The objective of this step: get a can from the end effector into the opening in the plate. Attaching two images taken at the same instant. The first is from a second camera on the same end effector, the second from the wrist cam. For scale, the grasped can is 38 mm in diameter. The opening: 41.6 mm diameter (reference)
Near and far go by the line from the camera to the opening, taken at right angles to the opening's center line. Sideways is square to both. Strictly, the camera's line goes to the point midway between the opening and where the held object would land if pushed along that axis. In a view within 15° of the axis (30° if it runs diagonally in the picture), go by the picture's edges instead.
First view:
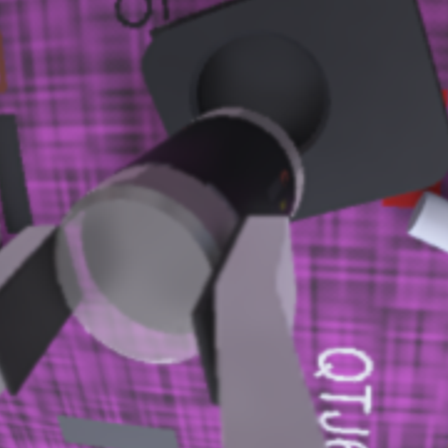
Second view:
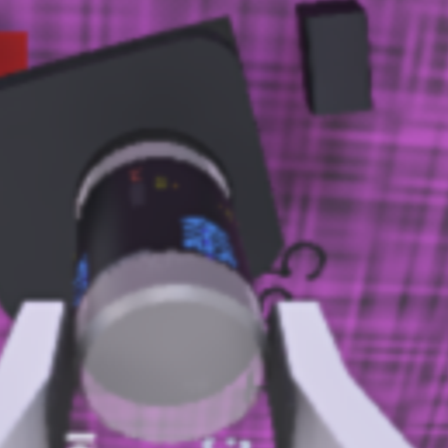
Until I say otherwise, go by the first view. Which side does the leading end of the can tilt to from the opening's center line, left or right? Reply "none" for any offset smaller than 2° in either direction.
Right

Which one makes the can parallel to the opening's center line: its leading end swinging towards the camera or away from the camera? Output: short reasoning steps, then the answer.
Leading end at (238, 173)
50 mm back along its center line: (167, 247)
If it were straight, that would be at (186, 271)
The difference has a component of 9.9 px towards the camera
At about 3.8 px/mm, that's 9.9 / 3.8 = 2.6 mm
Its tail end leans asin(2.6 / 50) = 3° that way, so its leading end points away from the camera
=> Towards

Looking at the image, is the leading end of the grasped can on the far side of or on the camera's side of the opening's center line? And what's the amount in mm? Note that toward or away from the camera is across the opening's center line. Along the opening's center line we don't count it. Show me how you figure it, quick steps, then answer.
The first view: leading end at (238, 173), opening at (258, 100)
The second view: leading end at (153, 208), opening at (154, 204)
Let g be the gap along the axis, d the offset away from the first view's camera, and s the offset to the right in the first view
s ≈ 6.2 mm
In the first view it looks 19.9 mm out along the axis: 0.37 g + 0.93 d - 0.04 s = 19.9
In the second view it looks 1.1 mm out along the axis: 0.36 g - 0.78 d - 0.51 s = 1.1
Solving: g = 31.6 mm, d = 9.1 mm
=> 9.1 mm to the far side
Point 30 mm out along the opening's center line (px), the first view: (235, 134)
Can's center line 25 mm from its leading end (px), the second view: (159, 260)
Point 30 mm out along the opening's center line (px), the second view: (152, 246)
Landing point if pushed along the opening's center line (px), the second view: (155, 167)
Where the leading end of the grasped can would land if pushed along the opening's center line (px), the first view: (260, 133)

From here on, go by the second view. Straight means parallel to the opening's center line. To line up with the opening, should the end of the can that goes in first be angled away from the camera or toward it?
away

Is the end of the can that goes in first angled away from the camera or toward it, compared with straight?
toward
